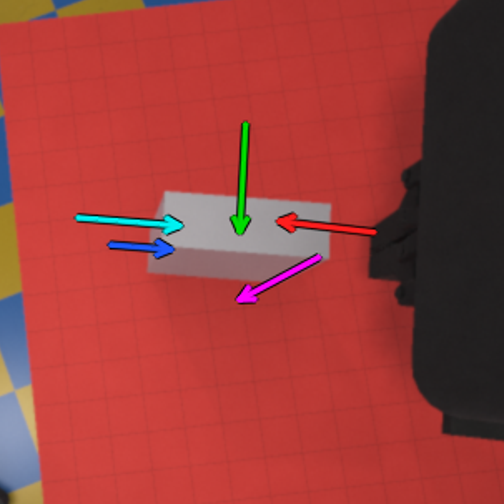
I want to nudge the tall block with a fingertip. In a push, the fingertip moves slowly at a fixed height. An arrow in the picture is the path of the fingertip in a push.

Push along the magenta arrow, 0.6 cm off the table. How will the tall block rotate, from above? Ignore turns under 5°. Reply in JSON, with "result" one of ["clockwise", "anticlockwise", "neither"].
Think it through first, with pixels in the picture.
The push goes from (318, 257) to (239, 299).
In the picture, it goes mostly left.
The center of mass is at (228, 242). Projected to the push's height, it's at (217, 253).
The push's line passes below the center of mass.
Pushing left, below the center of mass, turns it clockwise.
Answer: {"result": "clockwise"}
